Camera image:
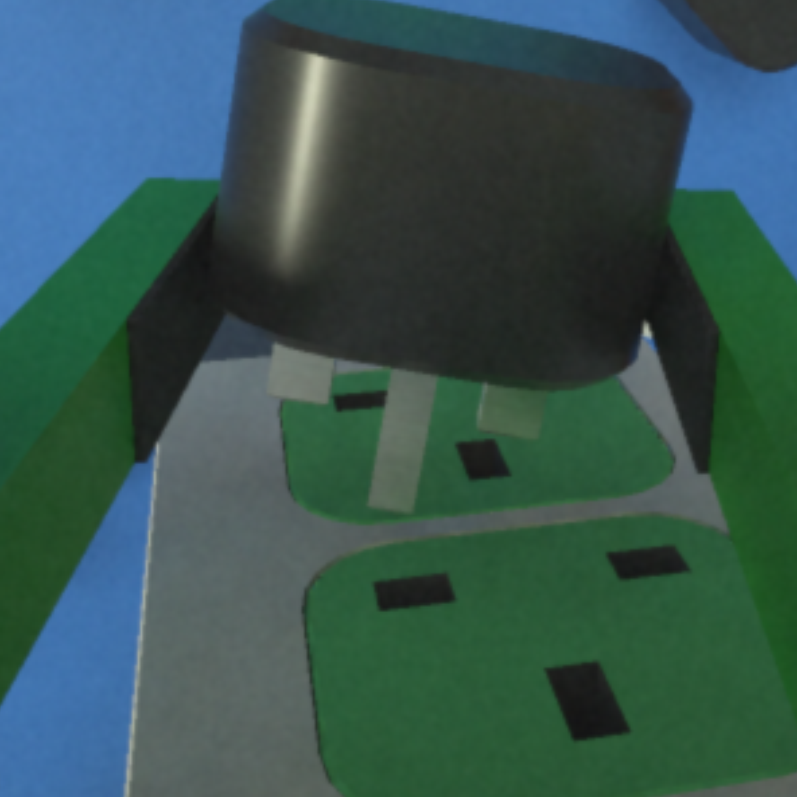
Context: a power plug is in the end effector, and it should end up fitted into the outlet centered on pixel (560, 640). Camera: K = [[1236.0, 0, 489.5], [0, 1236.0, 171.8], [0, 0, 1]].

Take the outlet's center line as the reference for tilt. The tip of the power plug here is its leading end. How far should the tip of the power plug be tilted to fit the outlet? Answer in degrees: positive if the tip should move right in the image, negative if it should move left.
+10°
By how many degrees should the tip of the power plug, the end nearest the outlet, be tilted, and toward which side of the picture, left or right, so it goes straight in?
10° to the right
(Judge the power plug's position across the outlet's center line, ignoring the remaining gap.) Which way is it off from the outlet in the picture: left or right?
Left
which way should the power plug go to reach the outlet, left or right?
right
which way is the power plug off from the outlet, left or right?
left
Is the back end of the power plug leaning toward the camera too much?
No
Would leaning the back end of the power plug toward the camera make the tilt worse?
No
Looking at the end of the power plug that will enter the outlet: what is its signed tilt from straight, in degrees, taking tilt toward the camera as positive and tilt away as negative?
2°
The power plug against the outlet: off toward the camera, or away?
away
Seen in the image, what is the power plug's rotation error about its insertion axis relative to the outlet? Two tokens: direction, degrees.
clockwise 12
